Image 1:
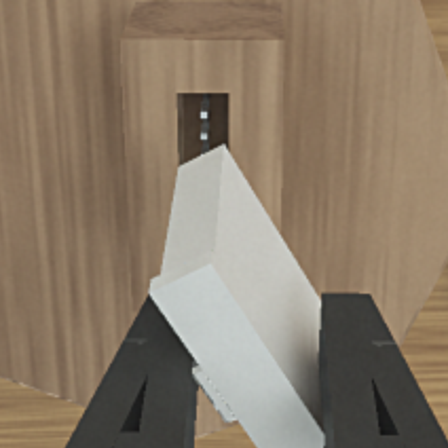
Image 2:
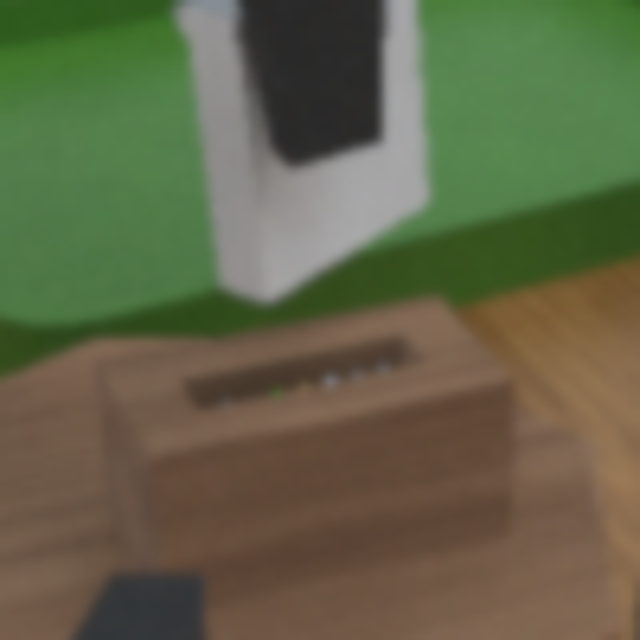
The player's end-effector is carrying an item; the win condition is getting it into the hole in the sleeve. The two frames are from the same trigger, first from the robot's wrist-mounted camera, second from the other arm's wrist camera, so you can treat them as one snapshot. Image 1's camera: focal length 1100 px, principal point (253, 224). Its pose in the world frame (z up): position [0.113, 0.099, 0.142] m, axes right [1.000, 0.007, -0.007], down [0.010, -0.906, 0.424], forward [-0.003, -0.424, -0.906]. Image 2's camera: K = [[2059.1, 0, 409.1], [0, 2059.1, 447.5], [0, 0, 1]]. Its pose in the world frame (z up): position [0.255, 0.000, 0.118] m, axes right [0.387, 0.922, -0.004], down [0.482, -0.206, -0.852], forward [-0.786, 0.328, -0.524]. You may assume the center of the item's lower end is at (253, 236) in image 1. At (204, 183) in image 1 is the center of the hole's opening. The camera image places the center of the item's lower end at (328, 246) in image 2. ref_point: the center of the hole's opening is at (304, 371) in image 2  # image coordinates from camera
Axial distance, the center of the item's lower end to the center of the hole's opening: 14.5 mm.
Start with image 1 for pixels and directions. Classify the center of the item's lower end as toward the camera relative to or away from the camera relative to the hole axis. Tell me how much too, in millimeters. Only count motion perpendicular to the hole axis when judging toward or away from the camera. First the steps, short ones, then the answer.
Image 1: leading end at (253, 236), hole at (204, 183)
Image 2: leading end at (328, 246), hole at (304, 371)
Let g be the gap along the axis, d the offset away from image 1's camera, and s the offset to the right in image 1
s ≈ 5.6 mm
In image 1 it looks 4.6 mm out along the axis: 0.39 g + 0.92 d - 0.05 s = 4.6
In image 2 it looks 10.1 mm out along the axis: 0.87 g - 0.13 d - 0.47 s = 10.1
Solving: g = 14.5 mm, d = -0.8 mm
Final answer: 0.8 mm toward
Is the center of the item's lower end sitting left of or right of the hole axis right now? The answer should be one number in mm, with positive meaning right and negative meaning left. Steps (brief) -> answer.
Leading end at (253, 236), hole at (204, 183)
Gap along the axis ≈ 14.5 mm
Pushed straight in, it lands at (254, 180)
Its miss has a component of 49.9 px right
Scale that way ≈ 8.99 px/mm
Offset = 49.9 / 8.99 = 5.6 mm
Final answer: 5.6
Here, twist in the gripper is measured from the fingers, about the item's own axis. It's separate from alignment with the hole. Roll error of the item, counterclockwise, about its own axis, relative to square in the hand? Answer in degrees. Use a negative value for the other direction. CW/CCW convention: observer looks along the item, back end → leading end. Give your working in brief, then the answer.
Across its leading end, its midline runs from (231, 247) to (275, 226)
Square in the fingers, that would run from (228, 236) to (278, 237)
So it's rolled about 29° counterclockwise
Final answer: 29
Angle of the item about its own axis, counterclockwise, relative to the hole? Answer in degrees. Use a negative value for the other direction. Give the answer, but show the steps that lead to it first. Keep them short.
Across its leading end, its midline runs from (231, 247) to (275, 226)
Matched to the hole, that would run from (228, 236) to (278, 237)
So it's rolled about 29° counterclockwise
Final answer: 29
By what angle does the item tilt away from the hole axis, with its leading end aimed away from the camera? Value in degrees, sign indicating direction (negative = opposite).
-3
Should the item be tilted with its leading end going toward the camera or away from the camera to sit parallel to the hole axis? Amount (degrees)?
3° away
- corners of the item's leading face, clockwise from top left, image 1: (178, 165), (224, 142), (323, 303), (280, 322)
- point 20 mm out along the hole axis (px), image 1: (193, 265)
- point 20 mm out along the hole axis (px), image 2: (296, 160)
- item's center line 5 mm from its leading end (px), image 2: (323, 190)
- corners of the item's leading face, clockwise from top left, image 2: (221, 290), (382, 192), (428, 205), (268, 306)
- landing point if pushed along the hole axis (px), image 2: (332, 400)
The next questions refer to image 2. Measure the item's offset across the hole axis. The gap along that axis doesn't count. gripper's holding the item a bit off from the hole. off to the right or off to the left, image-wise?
to the right
